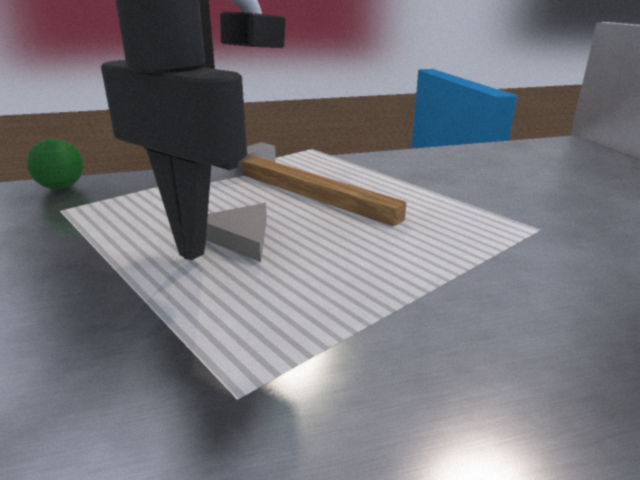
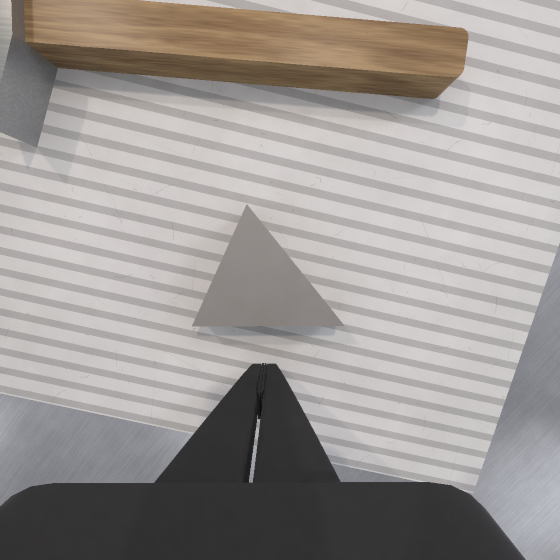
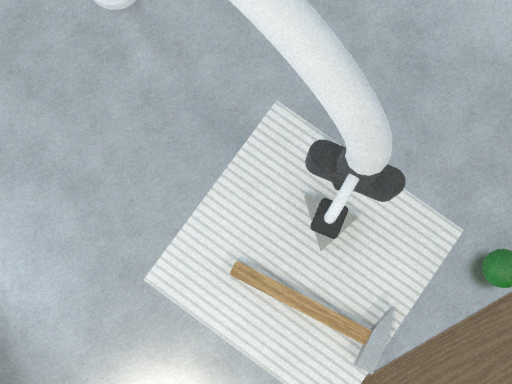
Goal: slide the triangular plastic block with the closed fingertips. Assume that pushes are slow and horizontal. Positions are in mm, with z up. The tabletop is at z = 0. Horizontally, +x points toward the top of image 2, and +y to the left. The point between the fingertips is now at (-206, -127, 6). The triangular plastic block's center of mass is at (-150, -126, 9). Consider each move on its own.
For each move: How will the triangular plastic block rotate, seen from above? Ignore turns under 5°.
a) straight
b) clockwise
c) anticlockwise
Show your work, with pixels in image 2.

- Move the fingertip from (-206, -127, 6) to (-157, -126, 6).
Center of mass: (262, 284)
Path: (264, 373) to (263, 296)
The line of the push goes through the center of mass.
That leaves almost no lever to turn it.
Answer: a

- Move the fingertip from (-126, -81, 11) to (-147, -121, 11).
Center of mass: (262, 284)
Path: (182, 242) to (253, 279)
The line of the push goes through the center of mass.
That leaves almost no lever to turn it.
Answer: a

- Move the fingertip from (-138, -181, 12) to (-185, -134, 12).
Center of mass: (262, 284)
Path: (358, 264) to (276, 344)
Looking along the push, its line passes 31 mm left of the center of mass.
Pushing on the left turns it clockwise.
Answer: b
